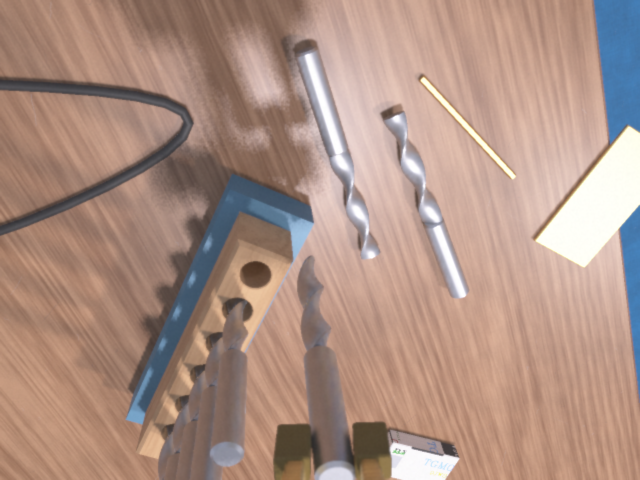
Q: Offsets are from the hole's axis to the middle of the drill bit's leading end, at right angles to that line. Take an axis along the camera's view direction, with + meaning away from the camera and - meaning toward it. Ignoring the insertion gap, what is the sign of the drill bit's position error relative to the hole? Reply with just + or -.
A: -
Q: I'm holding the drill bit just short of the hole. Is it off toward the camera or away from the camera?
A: It's off toward the camera.
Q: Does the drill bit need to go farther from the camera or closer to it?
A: Farther from the camera, by 6.0 mm.
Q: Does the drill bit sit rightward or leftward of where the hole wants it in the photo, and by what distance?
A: Rightward, 24.3 mm
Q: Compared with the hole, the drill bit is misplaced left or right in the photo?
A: Right
